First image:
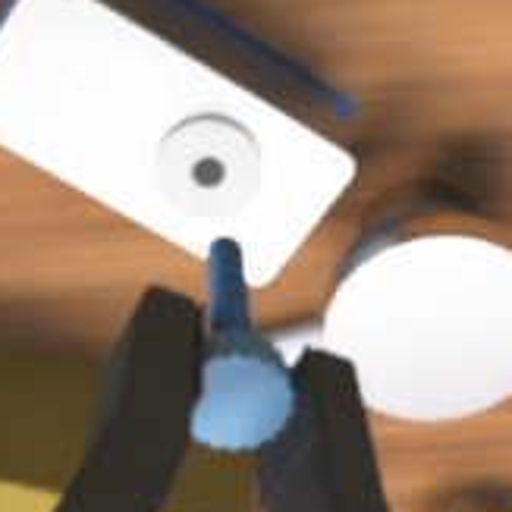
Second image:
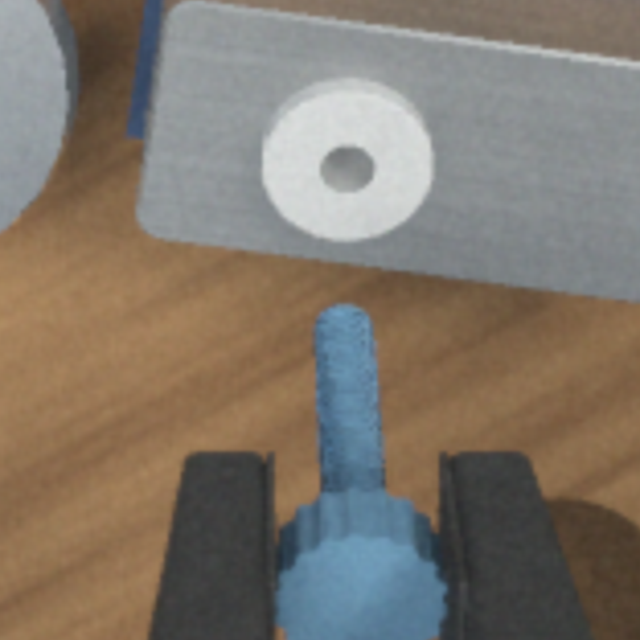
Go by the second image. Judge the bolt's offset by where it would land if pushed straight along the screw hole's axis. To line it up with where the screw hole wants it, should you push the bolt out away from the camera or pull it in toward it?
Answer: Pull in

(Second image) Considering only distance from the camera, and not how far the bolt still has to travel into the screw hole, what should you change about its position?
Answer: Move it closer to the camera

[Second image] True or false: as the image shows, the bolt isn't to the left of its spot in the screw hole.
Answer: False

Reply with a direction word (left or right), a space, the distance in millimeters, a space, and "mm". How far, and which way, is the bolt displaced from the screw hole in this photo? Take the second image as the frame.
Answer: left 1.5 mm
